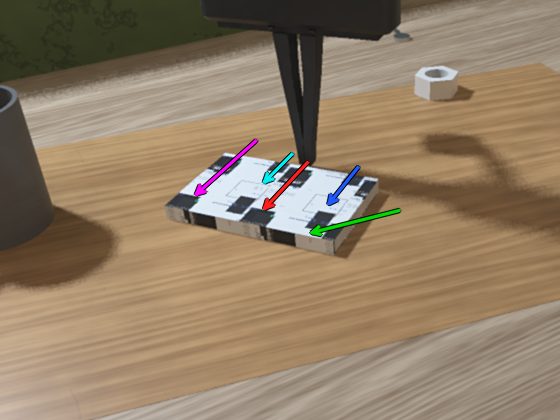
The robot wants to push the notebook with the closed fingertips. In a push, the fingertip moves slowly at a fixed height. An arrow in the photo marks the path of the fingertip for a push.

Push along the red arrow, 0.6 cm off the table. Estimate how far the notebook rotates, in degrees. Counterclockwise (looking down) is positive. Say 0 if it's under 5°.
0
